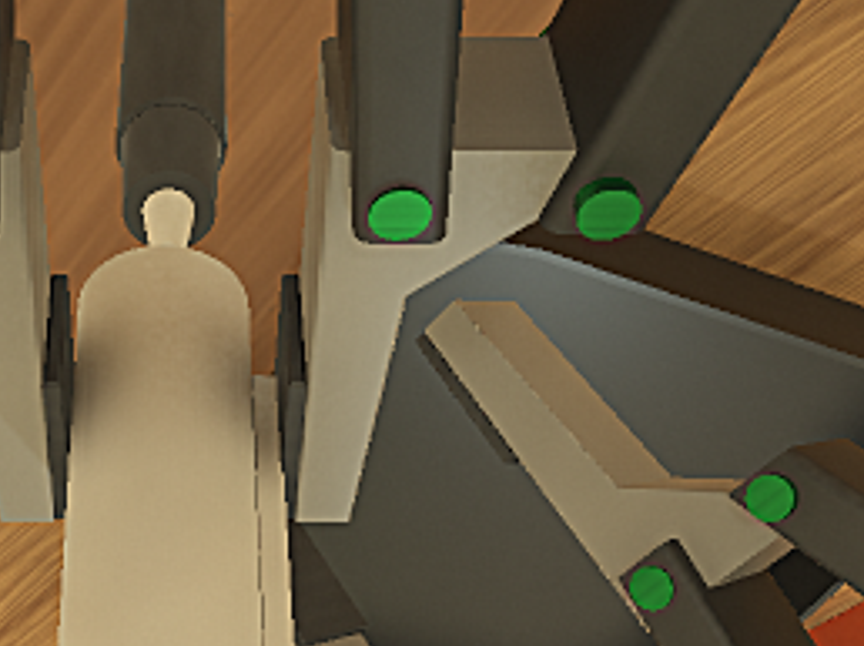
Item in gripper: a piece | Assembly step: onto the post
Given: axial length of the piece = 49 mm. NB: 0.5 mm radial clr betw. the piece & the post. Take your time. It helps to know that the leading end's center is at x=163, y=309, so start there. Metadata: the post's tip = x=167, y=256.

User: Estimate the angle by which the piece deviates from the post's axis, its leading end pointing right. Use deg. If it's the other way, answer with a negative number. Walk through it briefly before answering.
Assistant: Leading end at x=163, y=309
30 mm back along its center line: x=161, y=543
If it were straight, that would be at x=155, y=526
The difference has a component of 6.3 px right
At about 11.42 px/mm, that's 6.3 / 11.42 = 0.6 mm
Its tail end leans asin(0.6 / 30) = 1° that way, so its leading end points left
Answer: -1
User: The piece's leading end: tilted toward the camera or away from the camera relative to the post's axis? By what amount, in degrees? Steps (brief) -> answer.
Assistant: If it were straight, the piece would be seen about 38° from end-on
It's seen about 43° from end-on
Its tail end leans 43 - 38 = 5° away from the camera, so its leading end points toward the camera
Answer: 5° toward
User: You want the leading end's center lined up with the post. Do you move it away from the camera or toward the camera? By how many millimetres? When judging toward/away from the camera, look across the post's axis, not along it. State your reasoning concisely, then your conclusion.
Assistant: Leading end at x=163, y=309, post at x=167, y=256
Gap along the axis ≈ 25.7 mm
Pushed straight on, it lands at x=168, y=165
Its miss has a component of 91.1 px toward the camera
Scale that way ≈ 7.38 px/mm
Offset = 91.1 / 7.38 = 12.3 mm
Answer: 12.3 mm away
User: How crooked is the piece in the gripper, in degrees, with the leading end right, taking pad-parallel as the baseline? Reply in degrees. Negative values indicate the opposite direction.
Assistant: 0
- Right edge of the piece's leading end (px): x=248, y=311
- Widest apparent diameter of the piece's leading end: 170 px
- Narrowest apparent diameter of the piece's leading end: 127 px
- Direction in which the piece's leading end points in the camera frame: [0.01, -0.79, 0.61]
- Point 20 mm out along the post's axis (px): x=163, y=367
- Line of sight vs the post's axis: 36°
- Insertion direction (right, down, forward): [0.03, -0.75, 0.67]
